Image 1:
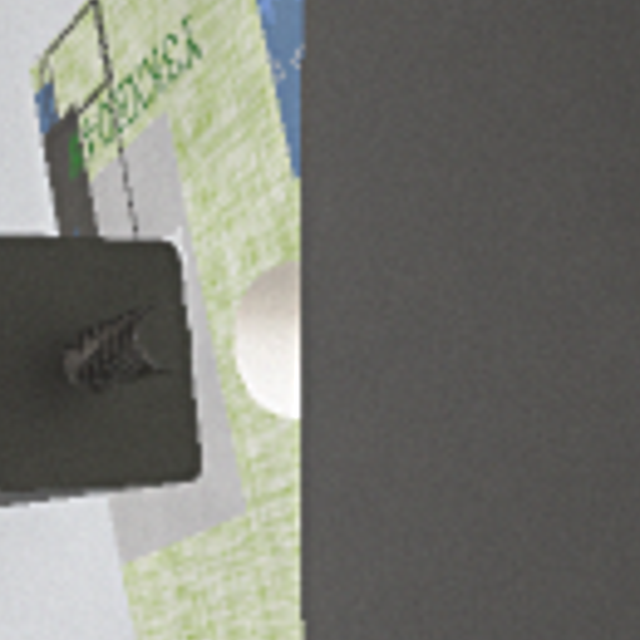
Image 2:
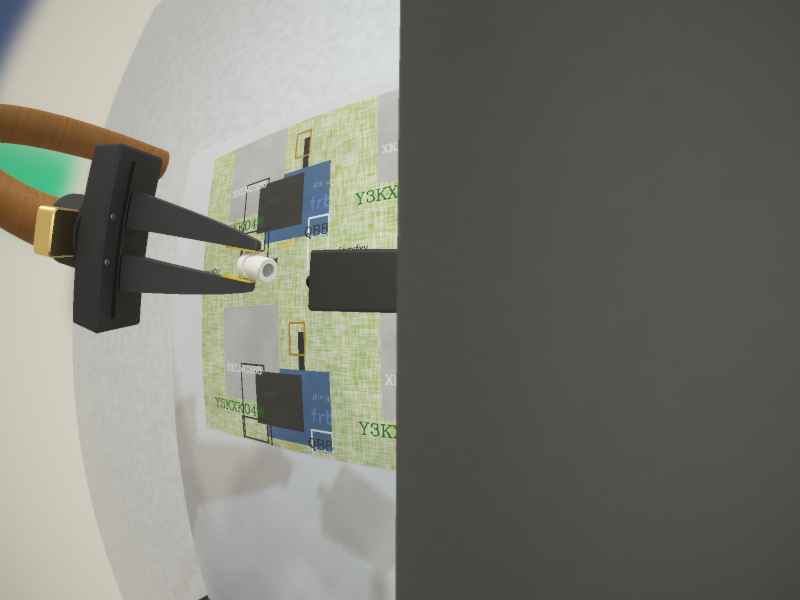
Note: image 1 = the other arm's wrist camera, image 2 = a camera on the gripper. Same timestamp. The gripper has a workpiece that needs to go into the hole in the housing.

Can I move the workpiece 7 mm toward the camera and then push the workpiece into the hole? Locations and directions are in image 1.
No. Swing the workpiece's rear end 10° up in the image, pivoting on its leading end. Then make that move, and slide it straight in.
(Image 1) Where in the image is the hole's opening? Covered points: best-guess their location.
[294, 339]
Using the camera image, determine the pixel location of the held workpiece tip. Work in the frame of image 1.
[166, 336]
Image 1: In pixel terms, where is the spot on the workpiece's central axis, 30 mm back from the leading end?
[32, 378]
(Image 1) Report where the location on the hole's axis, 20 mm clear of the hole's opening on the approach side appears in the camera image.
[178, 339]
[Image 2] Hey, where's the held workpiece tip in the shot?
[310, 281]
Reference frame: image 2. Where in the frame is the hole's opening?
[268, 270]
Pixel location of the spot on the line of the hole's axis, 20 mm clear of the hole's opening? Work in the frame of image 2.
[287, 276]
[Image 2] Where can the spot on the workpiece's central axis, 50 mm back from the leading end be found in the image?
[380, 282]
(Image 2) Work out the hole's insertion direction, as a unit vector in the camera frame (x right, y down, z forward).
[-0.82, -0.20, 0.54]
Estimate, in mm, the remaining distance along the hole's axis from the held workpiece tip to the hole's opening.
33 mm
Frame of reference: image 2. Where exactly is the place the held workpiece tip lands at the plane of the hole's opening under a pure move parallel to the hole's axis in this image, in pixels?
[277, 272]
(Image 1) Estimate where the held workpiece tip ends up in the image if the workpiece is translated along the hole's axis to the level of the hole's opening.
[348, 335]
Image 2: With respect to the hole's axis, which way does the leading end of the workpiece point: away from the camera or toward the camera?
Away
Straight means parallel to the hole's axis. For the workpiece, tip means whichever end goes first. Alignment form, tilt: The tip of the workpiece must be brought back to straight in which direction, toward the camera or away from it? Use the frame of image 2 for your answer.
The tip must be brought back 3° toward the camera.
